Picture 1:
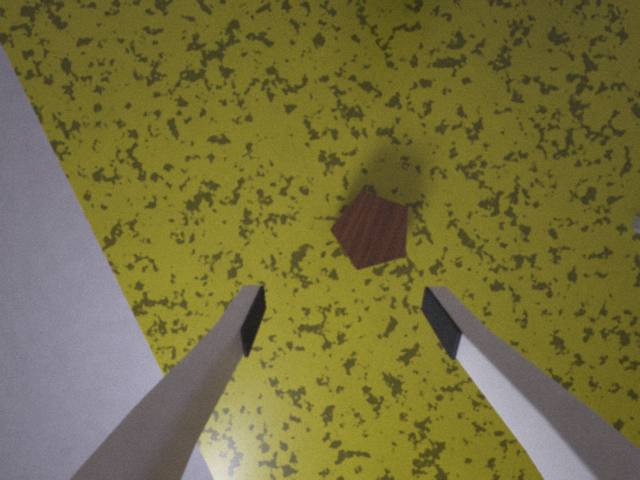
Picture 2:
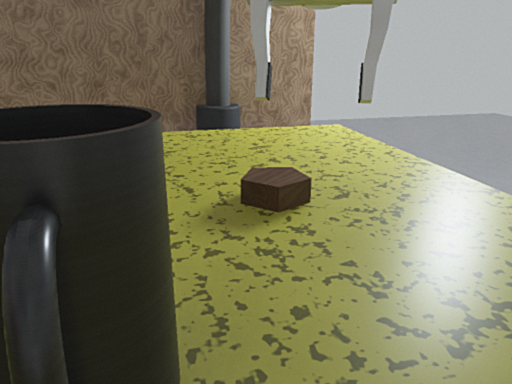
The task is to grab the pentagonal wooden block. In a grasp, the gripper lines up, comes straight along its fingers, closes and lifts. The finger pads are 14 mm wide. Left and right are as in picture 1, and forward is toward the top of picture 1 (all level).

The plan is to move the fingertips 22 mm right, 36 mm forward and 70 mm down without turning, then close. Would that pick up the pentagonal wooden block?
Yes.

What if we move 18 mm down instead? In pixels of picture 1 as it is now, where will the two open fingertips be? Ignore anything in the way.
(273, 289) and (409, 290)

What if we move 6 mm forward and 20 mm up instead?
(254, 293) and (441, 295)

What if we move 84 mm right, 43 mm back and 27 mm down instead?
(409, 355) and (541, 356)

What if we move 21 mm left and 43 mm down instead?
(251, 281) and (367, 282)
